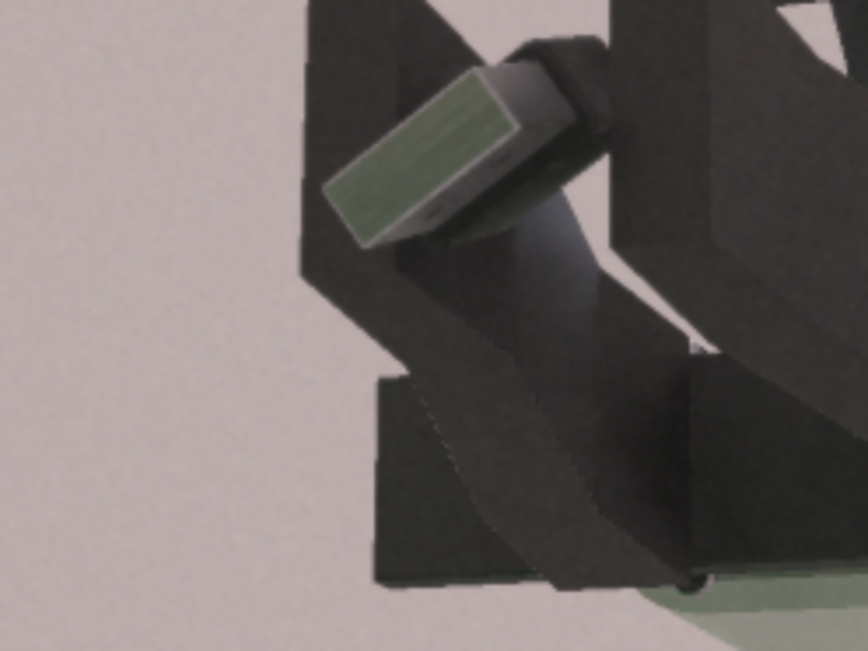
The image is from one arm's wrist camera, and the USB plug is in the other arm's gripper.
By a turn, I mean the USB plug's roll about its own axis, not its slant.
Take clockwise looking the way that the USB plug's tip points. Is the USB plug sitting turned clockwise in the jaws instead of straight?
Yes
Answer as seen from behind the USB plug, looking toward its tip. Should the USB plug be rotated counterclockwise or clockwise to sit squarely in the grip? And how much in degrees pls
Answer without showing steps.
30° counterclockwise
